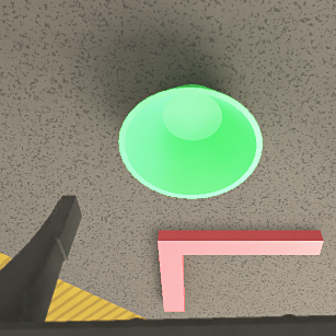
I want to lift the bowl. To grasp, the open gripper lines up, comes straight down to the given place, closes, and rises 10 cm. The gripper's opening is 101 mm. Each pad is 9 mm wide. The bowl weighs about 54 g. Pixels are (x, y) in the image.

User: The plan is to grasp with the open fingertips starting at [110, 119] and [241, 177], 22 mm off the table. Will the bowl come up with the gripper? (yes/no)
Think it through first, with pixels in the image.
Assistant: Way in: clear.
The fingers overlap it by 16 mm from their tips.
Width at the pads: 83 mm
Once gripped, the pads press on it about 5° from head-on.
Weight: about 54 g
Center of mass: [191, 128], 17 mm horizontally from the middle of where it's gripped
The pads can hold that.
Answer: yes
